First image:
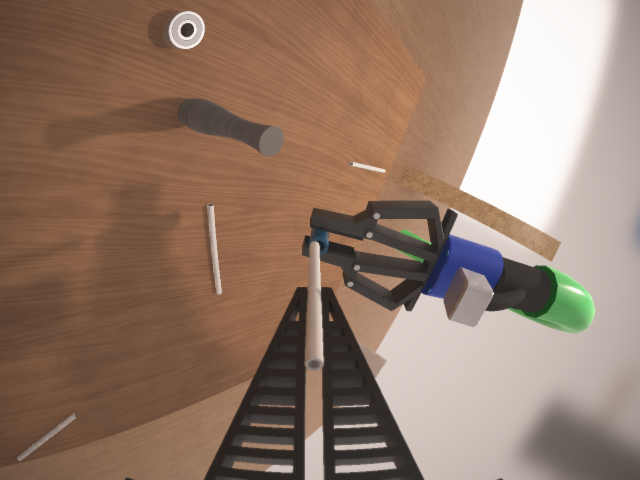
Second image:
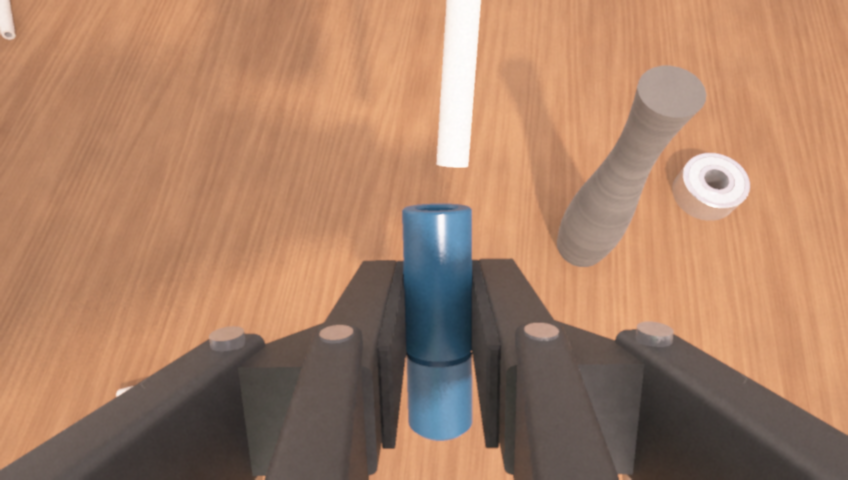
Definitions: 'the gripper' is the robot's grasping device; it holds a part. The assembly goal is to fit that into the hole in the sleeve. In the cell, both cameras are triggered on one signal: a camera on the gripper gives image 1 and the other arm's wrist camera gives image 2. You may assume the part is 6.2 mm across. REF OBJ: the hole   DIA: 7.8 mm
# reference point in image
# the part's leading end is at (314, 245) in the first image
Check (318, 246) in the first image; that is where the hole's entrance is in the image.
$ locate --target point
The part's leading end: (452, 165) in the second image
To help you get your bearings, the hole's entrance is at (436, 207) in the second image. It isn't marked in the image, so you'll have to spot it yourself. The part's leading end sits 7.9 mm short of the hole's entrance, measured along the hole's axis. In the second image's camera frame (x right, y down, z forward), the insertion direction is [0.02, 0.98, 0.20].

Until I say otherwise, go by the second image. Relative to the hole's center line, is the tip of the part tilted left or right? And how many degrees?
Left, 5°

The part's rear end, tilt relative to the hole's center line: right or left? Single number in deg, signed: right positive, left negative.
5

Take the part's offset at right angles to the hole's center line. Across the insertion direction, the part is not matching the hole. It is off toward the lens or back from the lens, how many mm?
Back from the lens, 3 mm.

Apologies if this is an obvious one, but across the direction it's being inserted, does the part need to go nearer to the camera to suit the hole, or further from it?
nearer
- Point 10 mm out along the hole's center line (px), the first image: (317, 252)
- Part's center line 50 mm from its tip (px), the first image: (314, 280)
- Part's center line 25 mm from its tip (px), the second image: (461, 29)
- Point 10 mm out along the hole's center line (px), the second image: (435, 155)
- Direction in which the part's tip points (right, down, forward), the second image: [-0.06, 0.97, 0.23]
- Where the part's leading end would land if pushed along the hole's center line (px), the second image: (452, 205)
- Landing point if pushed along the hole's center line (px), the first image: (315, 240)
